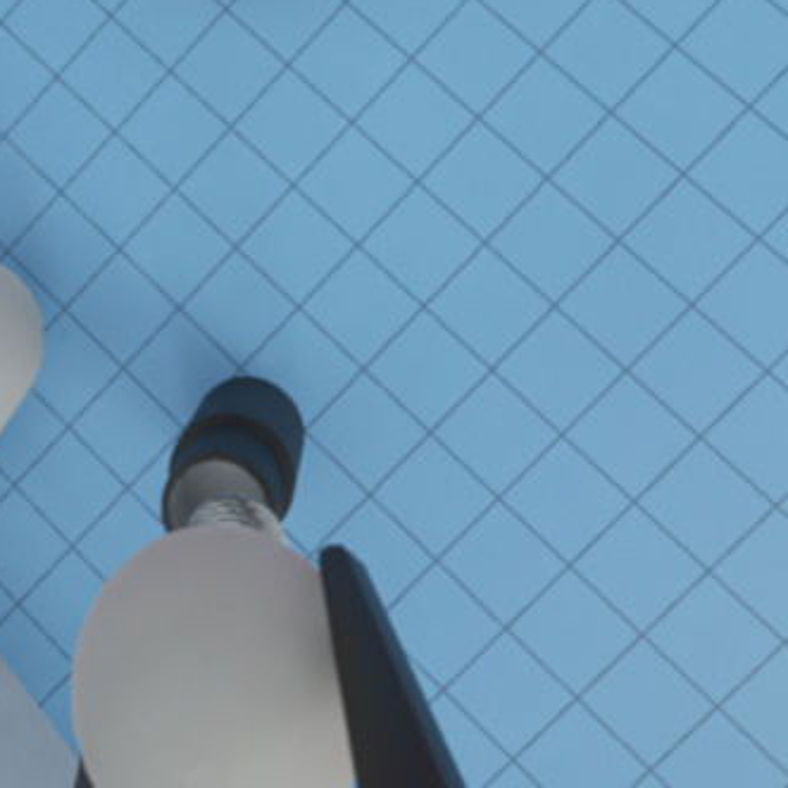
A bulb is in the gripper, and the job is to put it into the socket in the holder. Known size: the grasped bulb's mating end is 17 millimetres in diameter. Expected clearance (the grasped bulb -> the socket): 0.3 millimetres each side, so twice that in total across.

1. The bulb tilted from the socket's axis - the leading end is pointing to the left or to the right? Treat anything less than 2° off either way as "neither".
left
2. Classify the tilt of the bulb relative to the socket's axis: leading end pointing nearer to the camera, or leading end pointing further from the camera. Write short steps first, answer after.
Leading end at (235, 541)
50 mm back along its center line: (213, 741)
If it were straight, that would be at (183, 703)
The difference has a component of 22.5 px further from the camera
At about 8.33 px/mm, that's 22.5 / 8.33 = 2.7 mm
Its rear end leans asin(2.7 / 50) = 3° that way, so its leading end points nearer to the camera
Answer: nearer
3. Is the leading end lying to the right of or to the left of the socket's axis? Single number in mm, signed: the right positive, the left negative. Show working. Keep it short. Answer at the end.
Leading end at (235, 541), socket at (218, 511)
Gap along the axis ≈ 11.6 mm
Pushed straight in, it lands at (243, 516)
Its miss has a component of 25.3 px to the right
Scale that way ≈ 5.78 px/mm
Offset = 25.3 / 5.78 = 4.4 mm
Answer: 4.4
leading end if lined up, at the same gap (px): (208, 536)
